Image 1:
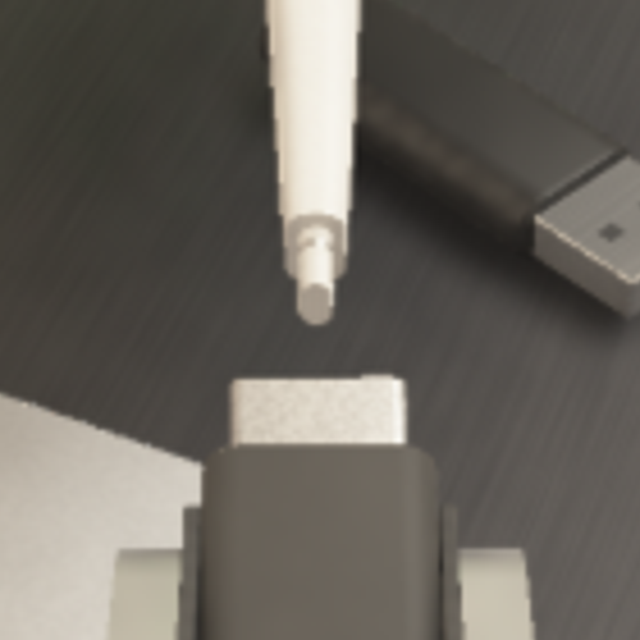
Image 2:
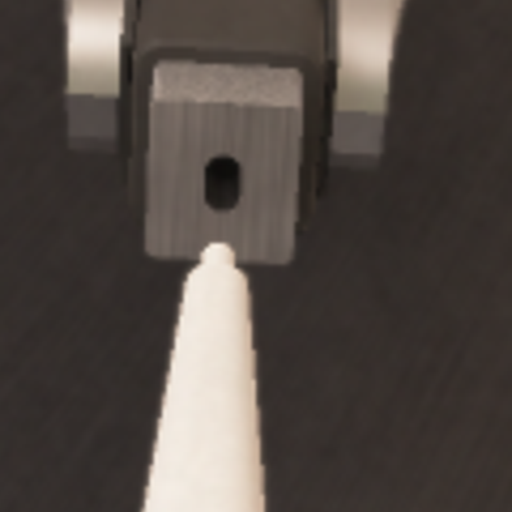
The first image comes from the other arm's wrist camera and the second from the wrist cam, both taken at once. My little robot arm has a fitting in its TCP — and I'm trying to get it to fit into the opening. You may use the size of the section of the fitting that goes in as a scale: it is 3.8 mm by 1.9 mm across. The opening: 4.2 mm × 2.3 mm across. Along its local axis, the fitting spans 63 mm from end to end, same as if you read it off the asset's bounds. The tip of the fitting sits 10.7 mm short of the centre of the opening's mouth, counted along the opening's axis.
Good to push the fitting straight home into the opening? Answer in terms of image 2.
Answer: Yes. It's lined up and straight, so slide it straight in.
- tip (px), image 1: (316, 304)
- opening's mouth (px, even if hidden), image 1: (317, 444)
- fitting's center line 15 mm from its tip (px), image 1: (314, 125)
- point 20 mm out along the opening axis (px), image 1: (315, 191)
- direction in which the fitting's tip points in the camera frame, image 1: [0.01, 0.83, -0.55]
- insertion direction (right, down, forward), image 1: [0.01, 0.83, -0.55]
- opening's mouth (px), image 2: (222, 183)
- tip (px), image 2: (218, 268)
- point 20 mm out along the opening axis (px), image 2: (213, 351)
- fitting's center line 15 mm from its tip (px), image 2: (210, 407)
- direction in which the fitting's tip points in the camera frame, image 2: [0.01, -0.56, 0.83]
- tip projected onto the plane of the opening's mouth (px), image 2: (222, 183)
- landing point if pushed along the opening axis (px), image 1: (317, 444)
